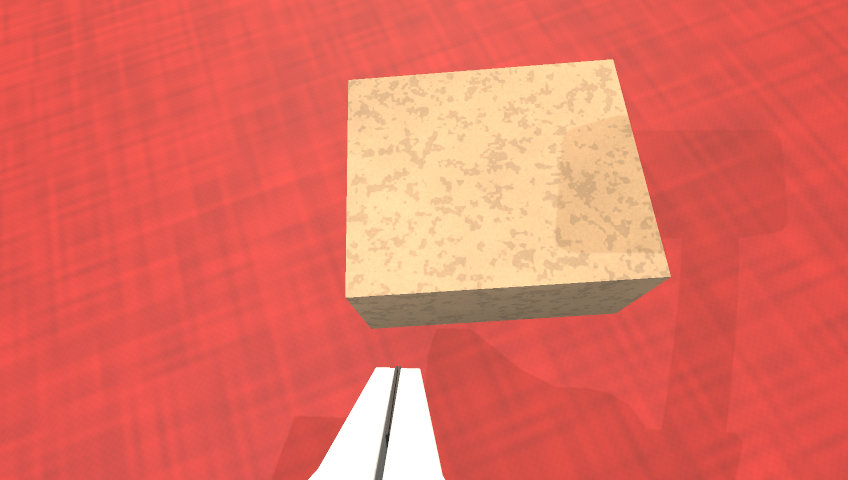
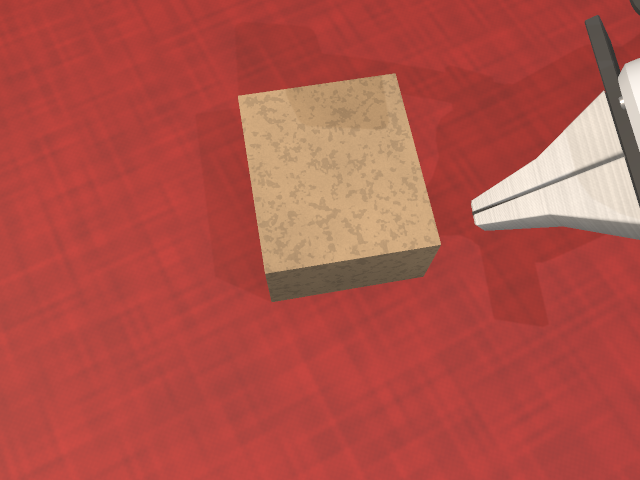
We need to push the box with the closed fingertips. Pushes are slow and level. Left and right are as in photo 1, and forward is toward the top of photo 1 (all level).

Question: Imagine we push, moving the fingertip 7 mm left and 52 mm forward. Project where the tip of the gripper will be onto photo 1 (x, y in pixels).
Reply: [379, 210]

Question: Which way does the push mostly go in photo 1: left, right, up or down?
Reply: up

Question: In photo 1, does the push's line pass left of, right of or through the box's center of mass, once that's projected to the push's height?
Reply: Left of it

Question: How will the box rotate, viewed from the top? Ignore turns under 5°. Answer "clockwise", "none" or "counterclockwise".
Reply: clockwise
